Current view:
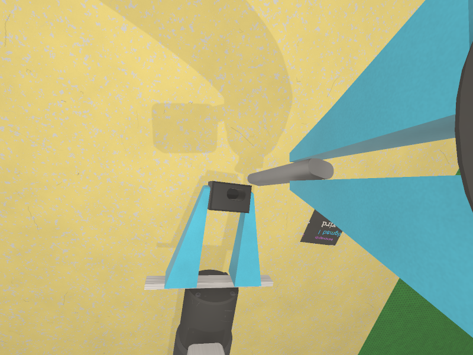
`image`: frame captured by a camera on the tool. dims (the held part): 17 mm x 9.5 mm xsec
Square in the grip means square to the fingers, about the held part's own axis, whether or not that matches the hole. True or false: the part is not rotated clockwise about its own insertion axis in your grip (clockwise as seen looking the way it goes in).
False
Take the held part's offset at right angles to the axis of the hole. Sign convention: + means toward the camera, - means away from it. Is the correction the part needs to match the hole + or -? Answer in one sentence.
The correction is +.
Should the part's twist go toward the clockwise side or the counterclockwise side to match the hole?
counterclockwise
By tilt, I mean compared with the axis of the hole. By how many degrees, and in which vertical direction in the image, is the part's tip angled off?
2° down
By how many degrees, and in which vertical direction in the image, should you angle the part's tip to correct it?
2° up
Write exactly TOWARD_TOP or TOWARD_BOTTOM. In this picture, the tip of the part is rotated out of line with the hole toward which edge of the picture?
TOWARD_BOTTOM
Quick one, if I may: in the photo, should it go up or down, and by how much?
Down, 13.7 mm
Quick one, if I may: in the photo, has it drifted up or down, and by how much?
Up, 13.7 mm
